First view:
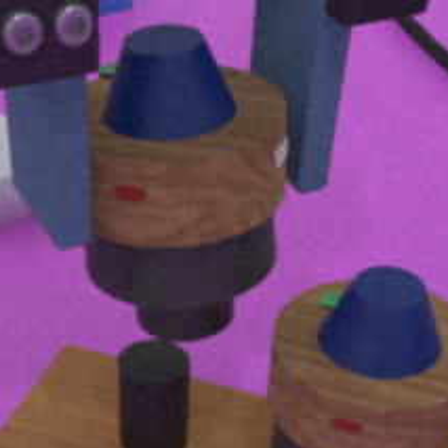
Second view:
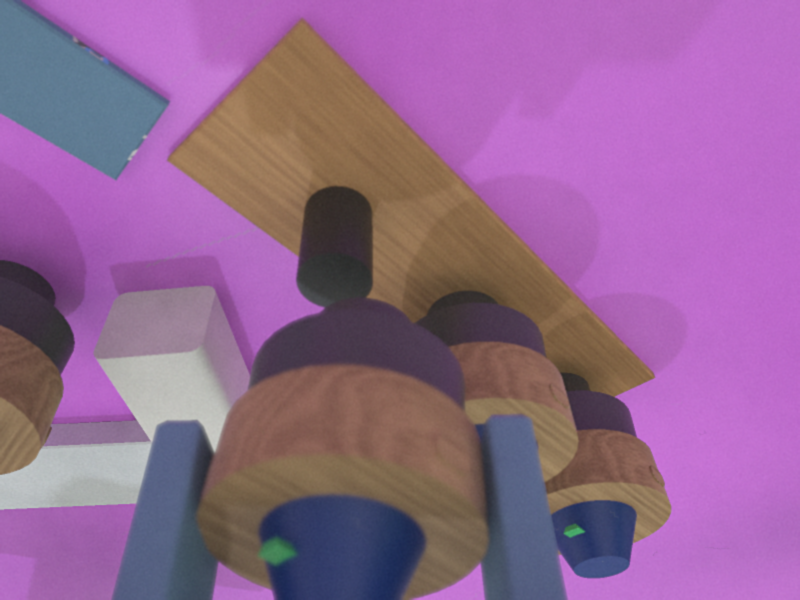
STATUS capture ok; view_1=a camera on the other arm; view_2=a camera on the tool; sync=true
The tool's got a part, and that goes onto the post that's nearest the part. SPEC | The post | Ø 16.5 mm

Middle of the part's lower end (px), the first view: (185, 314)
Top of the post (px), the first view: (153, 361)
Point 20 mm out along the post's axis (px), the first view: (153, 285)
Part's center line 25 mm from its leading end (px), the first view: (177, 207)
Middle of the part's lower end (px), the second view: (363, 336)
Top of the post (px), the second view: (334, 282)
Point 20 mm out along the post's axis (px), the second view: (330, 353)
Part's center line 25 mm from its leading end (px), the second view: (353, 436)
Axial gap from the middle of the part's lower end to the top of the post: 12.9 mm
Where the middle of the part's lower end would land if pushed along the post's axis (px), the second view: (363, 292)
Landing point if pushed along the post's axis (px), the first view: (184, 362)
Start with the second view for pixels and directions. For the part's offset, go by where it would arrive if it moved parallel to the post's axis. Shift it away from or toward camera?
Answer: Toward
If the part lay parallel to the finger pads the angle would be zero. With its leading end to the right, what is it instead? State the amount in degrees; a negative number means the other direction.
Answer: 3.6
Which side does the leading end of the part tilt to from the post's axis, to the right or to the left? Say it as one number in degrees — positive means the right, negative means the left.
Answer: 3.9
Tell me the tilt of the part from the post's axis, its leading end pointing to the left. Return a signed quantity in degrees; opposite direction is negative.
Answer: -3.9
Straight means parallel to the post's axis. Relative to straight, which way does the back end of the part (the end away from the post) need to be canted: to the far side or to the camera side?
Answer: Far side
